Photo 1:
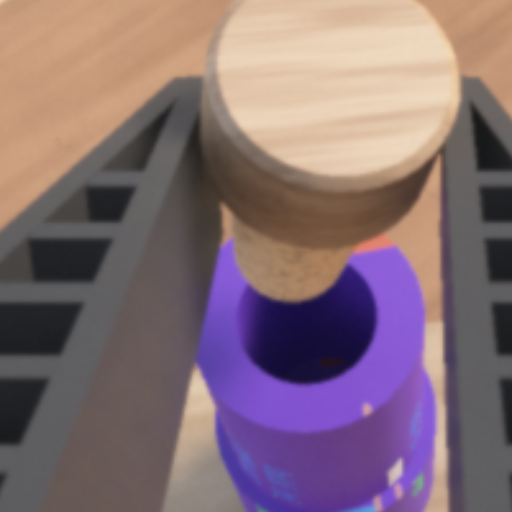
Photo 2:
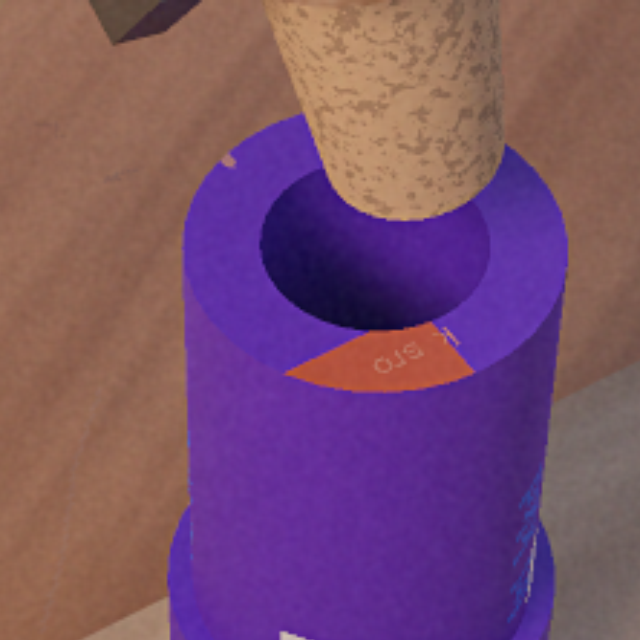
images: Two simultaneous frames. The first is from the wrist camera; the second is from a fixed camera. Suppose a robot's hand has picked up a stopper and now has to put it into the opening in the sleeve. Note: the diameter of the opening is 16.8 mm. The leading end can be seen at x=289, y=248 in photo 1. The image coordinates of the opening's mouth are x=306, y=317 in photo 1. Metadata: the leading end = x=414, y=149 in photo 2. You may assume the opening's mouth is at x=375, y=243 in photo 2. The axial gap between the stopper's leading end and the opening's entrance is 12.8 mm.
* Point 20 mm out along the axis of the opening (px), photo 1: x=294, y=250
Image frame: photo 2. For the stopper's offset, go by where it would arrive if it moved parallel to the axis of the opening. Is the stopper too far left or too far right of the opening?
right
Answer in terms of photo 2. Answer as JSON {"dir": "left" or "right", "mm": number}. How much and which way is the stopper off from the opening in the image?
{"dir": "right", "mm": 2.4}
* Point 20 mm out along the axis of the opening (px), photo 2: x=383, y=44
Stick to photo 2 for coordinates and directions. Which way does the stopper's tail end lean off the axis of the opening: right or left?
Left
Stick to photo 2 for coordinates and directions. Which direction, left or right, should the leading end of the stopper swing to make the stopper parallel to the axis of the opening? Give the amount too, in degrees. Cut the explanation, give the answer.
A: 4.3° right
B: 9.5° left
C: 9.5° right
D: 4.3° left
B
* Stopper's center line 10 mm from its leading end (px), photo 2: x=394, y=51
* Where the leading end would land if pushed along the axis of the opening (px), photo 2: x=407, y=272
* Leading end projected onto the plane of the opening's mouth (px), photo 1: x=298, y=290
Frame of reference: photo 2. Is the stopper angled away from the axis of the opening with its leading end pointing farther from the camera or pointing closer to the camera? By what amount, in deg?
Farther, 3.6°
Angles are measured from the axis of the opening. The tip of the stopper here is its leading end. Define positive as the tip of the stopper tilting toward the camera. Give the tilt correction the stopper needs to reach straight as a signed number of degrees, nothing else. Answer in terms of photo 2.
3.6
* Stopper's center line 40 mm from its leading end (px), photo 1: x=335, y=71
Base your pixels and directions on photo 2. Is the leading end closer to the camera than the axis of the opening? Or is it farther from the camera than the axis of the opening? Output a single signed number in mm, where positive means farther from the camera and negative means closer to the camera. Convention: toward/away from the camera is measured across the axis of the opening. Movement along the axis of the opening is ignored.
-2.7
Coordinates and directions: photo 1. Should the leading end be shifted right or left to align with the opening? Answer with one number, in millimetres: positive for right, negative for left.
0.4
